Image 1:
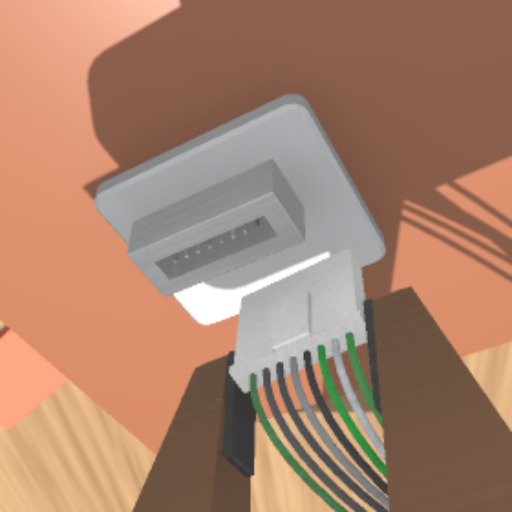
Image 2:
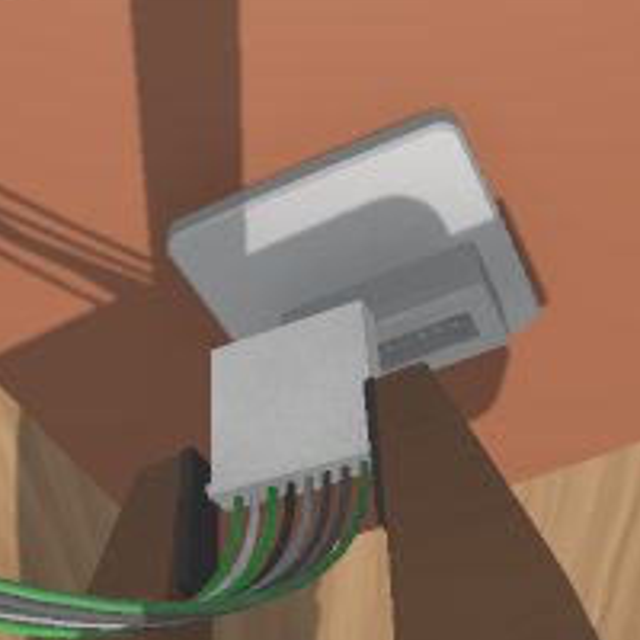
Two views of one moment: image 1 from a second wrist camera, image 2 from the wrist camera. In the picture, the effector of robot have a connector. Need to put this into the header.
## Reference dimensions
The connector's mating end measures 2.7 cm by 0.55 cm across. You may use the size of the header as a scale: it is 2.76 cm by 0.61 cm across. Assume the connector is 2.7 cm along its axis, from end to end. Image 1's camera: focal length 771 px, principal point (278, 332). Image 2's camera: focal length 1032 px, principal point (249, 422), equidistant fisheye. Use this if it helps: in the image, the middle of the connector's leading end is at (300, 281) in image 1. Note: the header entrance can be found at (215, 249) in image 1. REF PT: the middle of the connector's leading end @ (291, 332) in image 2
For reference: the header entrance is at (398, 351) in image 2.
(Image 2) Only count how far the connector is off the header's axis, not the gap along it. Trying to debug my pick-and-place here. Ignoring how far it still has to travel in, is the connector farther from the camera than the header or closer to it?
Closer
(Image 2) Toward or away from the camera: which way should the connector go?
Away from the camera
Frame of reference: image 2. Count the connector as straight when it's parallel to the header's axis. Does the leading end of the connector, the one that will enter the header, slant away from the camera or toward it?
toward
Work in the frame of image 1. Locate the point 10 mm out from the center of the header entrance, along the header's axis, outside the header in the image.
(212, 280)
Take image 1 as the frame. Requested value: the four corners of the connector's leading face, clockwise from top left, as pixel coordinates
(241, 296), (349, 246), (361, 266), (253, 314)
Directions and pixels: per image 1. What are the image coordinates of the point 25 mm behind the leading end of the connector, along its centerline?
(300, 349)
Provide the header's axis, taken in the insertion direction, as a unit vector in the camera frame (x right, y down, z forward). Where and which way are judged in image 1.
[0.00, -0.73, 0.68]
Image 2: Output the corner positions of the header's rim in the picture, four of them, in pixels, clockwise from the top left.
(317, 366), (468, 310), (480, 335), (332, 389)
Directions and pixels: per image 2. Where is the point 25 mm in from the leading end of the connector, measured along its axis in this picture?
(298, 468)
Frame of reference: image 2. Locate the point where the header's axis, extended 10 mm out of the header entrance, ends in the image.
(404, 392)
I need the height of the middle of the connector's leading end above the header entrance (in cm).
0.31 cm
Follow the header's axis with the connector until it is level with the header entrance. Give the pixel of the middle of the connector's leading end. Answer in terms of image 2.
(290, 320)
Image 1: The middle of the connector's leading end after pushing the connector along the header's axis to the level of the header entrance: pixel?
(299, 272)
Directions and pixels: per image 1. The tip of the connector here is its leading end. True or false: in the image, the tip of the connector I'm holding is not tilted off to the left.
True
